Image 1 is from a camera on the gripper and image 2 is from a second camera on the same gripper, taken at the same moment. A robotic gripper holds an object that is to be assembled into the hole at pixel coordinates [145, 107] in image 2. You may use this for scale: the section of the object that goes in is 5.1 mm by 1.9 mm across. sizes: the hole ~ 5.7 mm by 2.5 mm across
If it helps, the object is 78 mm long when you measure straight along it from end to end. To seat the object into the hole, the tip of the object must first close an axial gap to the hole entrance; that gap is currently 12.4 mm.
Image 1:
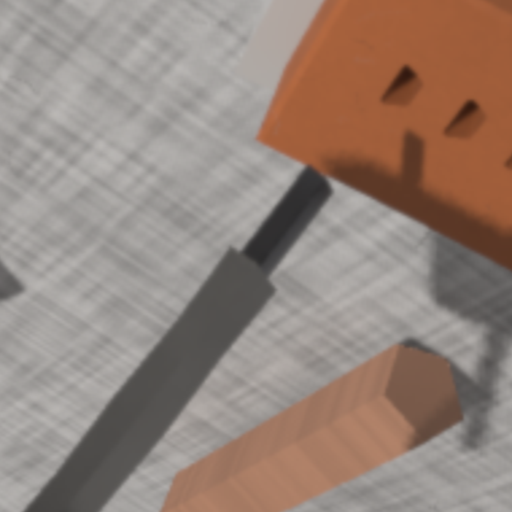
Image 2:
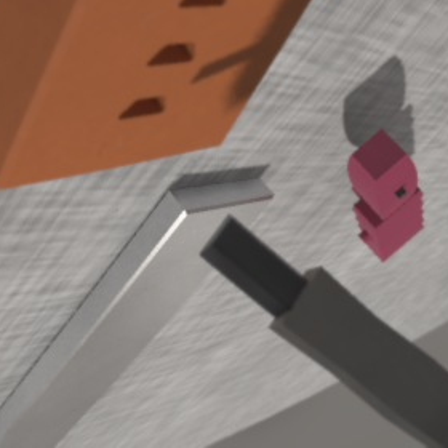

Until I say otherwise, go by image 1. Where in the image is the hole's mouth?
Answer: (403, 89)
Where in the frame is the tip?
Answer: (322, 179)
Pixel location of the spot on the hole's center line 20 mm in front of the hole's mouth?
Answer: (347, 259)
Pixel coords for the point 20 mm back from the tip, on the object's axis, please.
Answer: (176, 369)
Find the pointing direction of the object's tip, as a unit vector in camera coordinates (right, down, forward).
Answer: [0.62, -0.79, 0.00]
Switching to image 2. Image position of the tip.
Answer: (217, 232)
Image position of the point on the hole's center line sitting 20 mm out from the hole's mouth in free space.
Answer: (279, 274)
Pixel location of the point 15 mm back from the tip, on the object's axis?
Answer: (338, 332)
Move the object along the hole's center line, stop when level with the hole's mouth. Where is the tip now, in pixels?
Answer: (141, 134)
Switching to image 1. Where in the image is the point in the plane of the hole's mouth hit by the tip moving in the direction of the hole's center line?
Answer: (358, 79)
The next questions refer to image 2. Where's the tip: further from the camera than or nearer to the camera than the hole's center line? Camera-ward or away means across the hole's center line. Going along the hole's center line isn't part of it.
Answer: Further
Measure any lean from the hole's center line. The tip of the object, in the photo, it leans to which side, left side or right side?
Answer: left
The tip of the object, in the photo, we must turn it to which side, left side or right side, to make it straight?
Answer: right
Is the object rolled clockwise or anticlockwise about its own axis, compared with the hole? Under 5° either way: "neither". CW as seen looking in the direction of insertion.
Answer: Anticlockwise
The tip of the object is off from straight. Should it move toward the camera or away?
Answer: away
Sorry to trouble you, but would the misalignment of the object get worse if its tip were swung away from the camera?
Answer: No
